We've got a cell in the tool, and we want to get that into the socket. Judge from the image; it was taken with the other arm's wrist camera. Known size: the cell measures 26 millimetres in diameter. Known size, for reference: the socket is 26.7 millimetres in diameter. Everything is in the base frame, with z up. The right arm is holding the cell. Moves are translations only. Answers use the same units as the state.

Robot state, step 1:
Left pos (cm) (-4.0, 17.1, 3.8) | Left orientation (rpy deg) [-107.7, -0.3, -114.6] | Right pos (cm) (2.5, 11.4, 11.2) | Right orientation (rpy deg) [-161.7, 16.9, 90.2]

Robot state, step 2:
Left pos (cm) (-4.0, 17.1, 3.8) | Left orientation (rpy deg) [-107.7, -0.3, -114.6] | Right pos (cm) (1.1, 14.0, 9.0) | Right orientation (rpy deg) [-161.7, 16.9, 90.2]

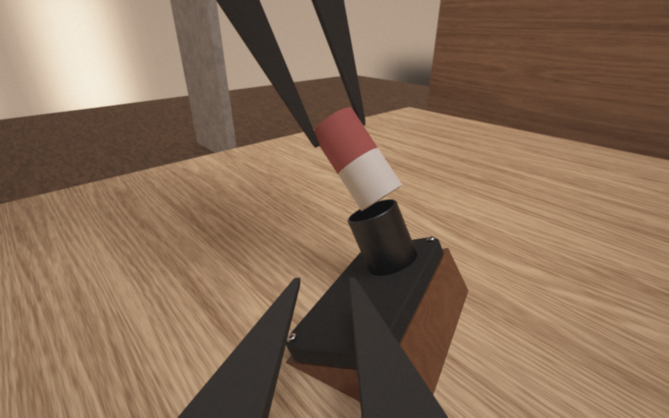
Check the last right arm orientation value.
[-161.7, 16.9, 90.2]
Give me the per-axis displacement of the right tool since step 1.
(-1.4, 2.6, -2.2)
